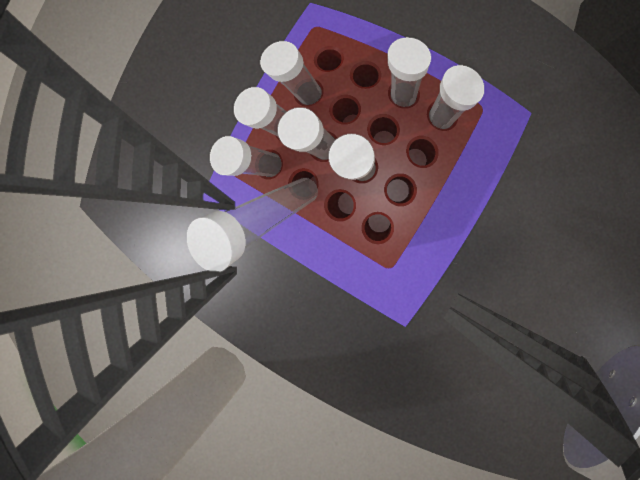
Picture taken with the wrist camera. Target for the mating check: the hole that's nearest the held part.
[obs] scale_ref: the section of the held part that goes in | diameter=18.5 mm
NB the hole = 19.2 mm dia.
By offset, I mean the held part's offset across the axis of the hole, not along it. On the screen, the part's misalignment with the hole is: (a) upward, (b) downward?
(b) downward

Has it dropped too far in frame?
Yes

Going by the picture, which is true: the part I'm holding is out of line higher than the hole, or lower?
lower

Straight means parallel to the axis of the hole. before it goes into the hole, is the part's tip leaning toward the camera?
yes

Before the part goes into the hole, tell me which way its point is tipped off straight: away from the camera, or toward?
Toward

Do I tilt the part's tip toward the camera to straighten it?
No.

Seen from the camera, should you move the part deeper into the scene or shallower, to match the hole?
Deeper

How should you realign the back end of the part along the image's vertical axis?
Tilt it up

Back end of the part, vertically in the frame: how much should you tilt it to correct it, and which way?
11.0°, up
